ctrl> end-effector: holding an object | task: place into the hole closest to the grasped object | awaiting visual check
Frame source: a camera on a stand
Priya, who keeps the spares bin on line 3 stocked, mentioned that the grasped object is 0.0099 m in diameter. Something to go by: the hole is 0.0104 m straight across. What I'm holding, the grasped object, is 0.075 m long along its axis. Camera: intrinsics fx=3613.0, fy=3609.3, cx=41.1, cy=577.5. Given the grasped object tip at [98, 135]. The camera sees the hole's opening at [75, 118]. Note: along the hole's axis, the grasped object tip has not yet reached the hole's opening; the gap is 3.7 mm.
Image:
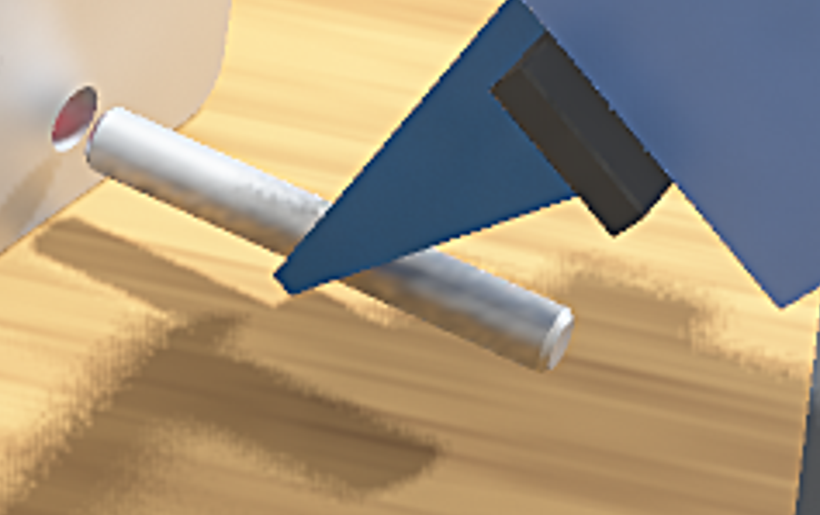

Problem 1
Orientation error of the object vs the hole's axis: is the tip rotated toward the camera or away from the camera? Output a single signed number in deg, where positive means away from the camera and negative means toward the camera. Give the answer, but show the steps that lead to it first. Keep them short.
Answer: If it were straight, the object would be seen about 63° from end-on
It's seen about 70° from end-on
Its tail end leans 70 - 63 = 7° away from the camera, so its tip points toward the camera
Answer: -7
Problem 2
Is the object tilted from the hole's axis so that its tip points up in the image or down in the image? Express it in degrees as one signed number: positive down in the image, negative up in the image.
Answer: +6
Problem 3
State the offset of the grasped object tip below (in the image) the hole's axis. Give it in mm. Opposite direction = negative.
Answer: +0.4
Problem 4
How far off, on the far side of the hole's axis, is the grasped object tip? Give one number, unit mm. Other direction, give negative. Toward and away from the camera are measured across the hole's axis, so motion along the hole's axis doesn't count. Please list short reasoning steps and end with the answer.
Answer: Tip at [98, 135], hole at [75, 118]
Gap along the axis ≈ 3.7 mm
Pushed straight in, it lands at [79, 124]
Its miss has a component of 6.2 px away from the camera
Scale that way ≈ 3.17 px/mm
Offset = 6.2 / 3.17 = 2.0 mm
Answer: +2.0
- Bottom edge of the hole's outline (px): [57, 149]
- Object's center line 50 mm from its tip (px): [402, 272]
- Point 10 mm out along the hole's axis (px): [128, 150]
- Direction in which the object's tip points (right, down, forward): [-0.85, -0.42, 0.31]
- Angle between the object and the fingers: 57°
